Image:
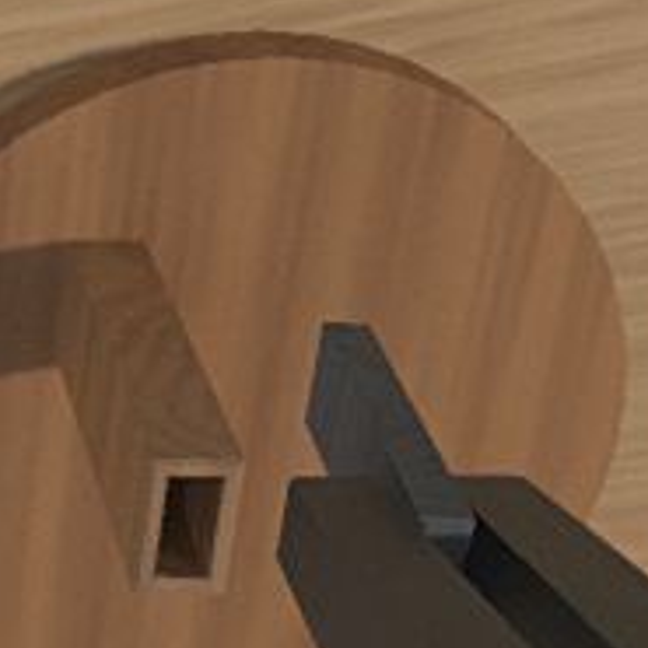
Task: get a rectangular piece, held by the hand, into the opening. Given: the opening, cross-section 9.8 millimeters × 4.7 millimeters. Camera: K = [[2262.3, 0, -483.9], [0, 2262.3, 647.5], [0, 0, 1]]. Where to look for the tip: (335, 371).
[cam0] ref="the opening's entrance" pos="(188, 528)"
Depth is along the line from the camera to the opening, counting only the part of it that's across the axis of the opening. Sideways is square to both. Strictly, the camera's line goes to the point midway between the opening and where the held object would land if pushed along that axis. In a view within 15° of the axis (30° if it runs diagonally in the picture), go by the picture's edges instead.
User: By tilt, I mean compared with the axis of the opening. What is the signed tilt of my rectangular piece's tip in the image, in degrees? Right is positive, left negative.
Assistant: 2°

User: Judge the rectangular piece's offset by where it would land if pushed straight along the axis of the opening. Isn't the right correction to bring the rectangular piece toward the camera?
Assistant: No

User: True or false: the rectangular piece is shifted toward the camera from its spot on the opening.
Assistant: True

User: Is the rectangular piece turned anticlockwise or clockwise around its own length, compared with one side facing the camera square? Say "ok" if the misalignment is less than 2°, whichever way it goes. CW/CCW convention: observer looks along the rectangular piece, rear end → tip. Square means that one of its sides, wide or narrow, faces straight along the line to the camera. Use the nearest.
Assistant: clockwise

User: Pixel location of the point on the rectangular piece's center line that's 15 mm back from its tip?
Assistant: (375, 452)

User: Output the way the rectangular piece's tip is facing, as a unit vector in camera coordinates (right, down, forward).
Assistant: [0.11, -0.50, 0.86]

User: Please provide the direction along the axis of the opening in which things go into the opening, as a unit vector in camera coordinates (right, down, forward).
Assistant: [0.08, -0.51, 0.86]

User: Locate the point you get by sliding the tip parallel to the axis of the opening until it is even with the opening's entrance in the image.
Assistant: (318, 342)

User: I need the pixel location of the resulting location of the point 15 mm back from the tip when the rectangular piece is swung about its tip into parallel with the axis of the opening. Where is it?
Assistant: (383, 452)
